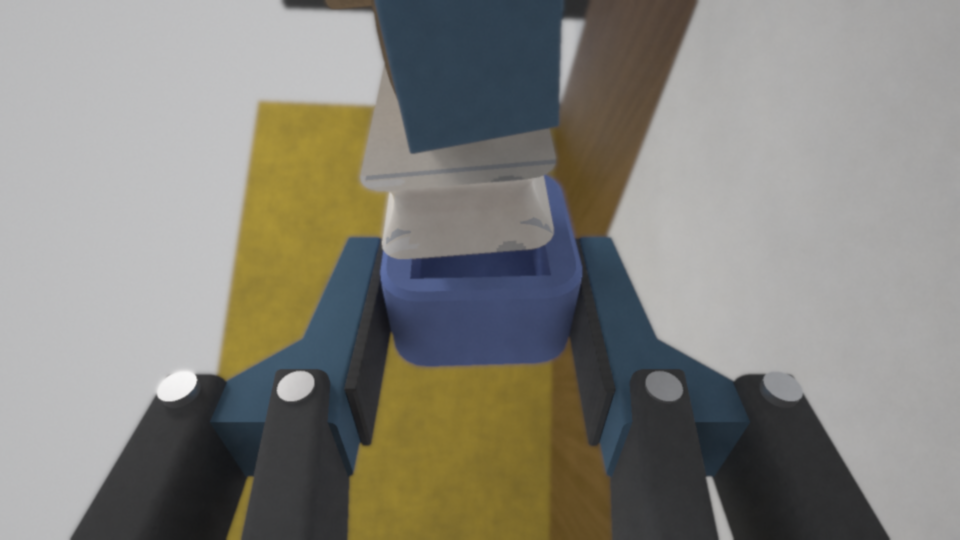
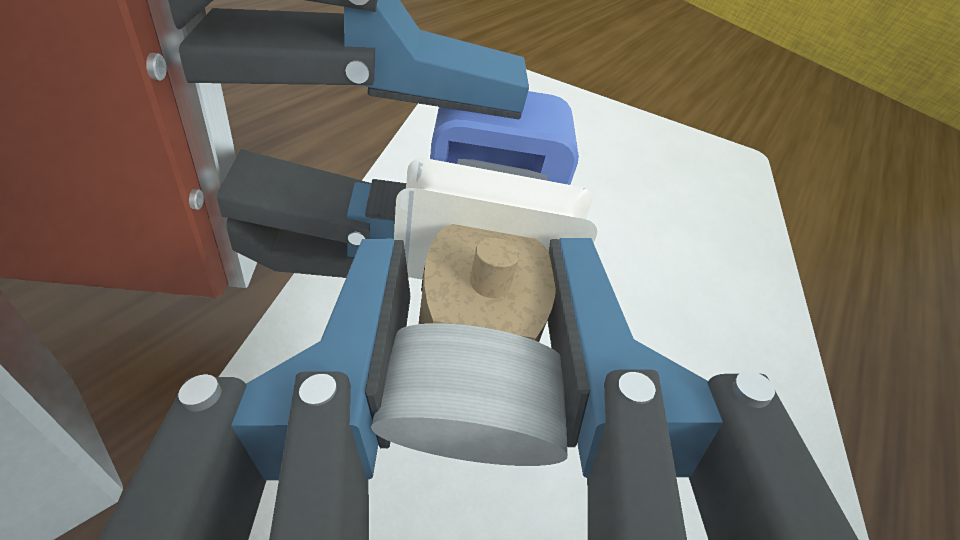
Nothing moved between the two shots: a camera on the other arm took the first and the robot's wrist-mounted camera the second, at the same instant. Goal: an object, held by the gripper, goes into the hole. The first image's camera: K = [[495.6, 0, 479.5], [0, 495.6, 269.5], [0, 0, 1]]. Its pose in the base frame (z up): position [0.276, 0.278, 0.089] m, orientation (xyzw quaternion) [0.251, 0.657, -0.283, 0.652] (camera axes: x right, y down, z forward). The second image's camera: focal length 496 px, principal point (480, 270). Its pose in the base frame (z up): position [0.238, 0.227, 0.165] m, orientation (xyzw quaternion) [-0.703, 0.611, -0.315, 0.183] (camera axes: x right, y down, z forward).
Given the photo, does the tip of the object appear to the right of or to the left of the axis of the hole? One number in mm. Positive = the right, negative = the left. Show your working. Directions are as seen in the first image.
Tip at (473, 220), hole at (478, 230)
Gap along the axis ≈ 1.0 mm
Pushed straight in, it lands at (473, 224)
Its miss has a component of 5.2 px to the left
Scale that way ≈ 5.76 px/mm
Offset = 5.2 / 5.76 = 0.9 mm
So: -0.9
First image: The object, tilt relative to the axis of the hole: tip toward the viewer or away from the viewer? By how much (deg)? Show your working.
If it were straight, the object would be seen about 50° from end-on
It's seen about 48° from end-on
Its rear end leans 50 - 48 = 2° toward the viewer, so its tip points away from the viewer
So: away, 2 degrees
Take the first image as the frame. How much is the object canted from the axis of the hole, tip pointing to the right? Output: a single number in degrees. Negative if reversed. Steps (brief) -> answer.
Tip at (473, 220)
10 mm back along its center line: (467, 173)
If it were straight, that would be at (472, 172)
The difference has a component of 5.4 px to the left
At about 6.31 px/mm, that's 5.4 / 6.31 = 0.9 mm
Its rear end leans asin(0.9 / 10) = 5° that way, so its tip points to the right
So: +5
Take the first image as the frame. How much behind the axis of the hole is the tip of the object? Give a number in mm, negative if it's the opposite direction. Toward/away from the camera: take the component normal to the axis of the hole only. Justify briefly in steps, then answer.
The first image: tip at (473, 220), hole at (478, 230)
The second image: tip at (496, 188), hole at (489, 187)
Let g be the gap along the axis, d the offset away from the first image's camera, and s the offset to the right in the first image
s ≈ -0.9 mm
In the first image it looks 1.8 mm out along the axis: 0.75 g + 0.66 d = 1.8
In the second image it looks 1.7 mm across the axis (right is positive): 0.99 d - 0.14 s = 1.7
Solving: g = 1.0 mm, d = 1.6 mm
So: +1.6
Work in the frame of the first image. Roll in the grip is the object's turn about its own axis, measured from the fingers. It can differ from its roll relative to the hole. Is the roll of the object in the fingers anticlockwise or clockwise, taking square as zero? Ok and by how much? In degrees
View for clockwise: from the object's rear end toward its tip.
clockwise, 9 degrees
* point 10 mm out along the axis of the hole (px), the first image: (478, 182)
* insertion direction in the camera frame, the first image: [0.00, 0.70, 0.71]
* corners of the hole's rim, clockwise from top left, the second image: (448, 140), (545, 155), (525, 227), (439, 215)
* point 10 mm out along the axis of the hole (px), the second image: (487, 214)
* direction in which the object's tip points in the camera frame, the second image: [0.08, -0.66, 0.75]
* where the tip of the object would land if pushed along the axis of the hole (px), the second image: (496, 185)
